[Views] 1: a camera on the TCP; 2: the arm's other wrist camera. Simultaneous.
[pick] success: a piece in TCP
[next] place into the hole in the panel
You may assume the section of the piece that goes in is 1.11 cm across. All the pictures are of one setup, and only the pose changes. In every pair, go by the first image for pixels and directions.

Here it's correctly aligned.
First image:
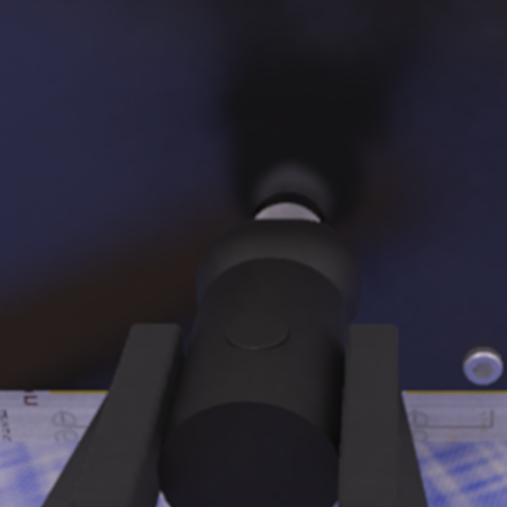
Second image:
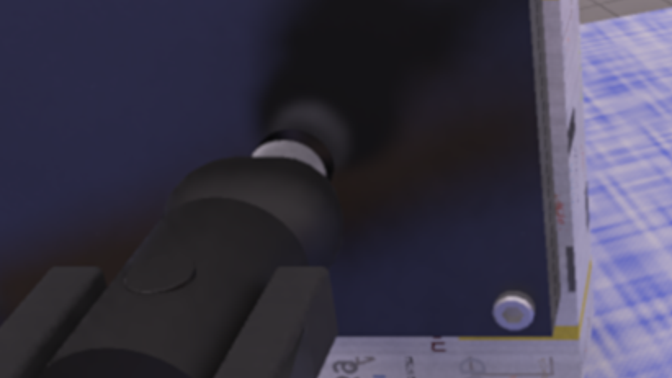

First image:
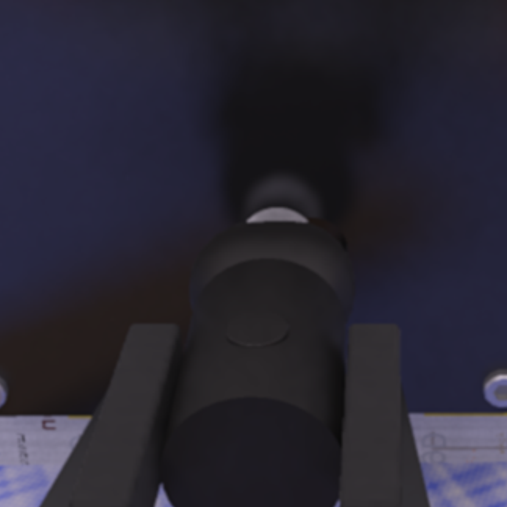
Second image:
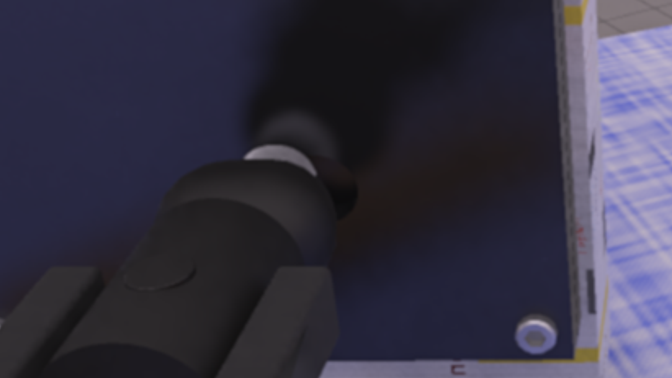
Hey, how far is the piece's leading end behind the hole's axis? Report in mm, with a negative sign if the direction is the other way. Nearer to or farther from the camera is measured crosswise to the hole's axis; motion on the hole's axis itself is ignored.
-2

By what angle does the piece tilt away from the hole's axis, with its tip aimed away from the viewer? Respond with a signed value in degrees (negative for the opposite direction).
1

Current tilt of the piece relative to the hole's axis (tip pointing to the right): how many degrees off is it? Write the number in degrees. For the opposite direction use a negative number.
-1
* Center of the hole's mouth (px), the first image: (311, 250)
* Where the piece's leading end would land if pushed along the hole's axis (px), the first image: (278, 233)
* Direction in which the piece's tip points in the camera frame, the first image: [-0.03, -0.39, 0.92]
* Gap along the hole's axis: 1 mm

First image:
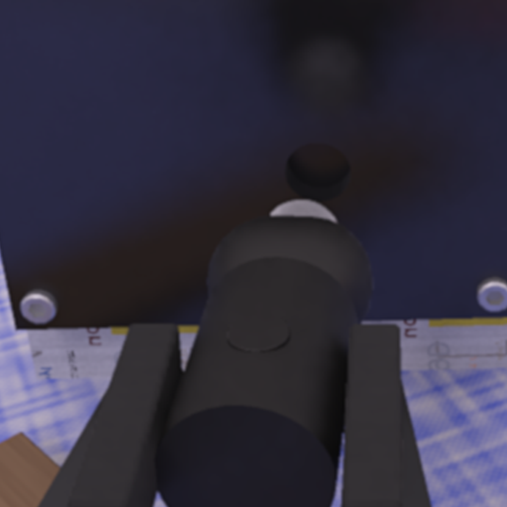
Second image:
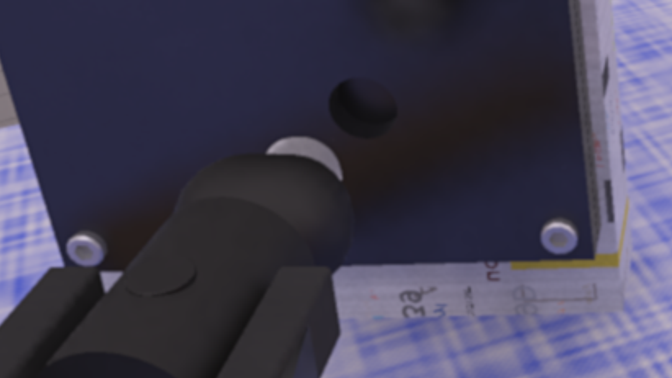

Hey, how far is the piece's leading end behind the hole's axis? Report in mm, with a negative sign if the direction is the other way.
-4

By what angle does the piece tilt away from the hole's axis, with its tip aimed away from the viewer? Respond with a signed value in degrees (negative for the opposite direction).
-1

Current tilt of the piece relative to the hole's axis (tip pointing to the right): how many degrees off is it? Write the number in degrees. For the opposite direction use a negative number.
2
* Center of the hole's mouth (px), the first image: (317, 172)
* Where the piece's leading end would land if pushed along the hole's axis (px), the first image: (316, 150)
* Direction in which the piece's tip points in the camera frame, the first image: [0.06, -0.43, 0.90]
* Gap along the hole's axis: 27 mm
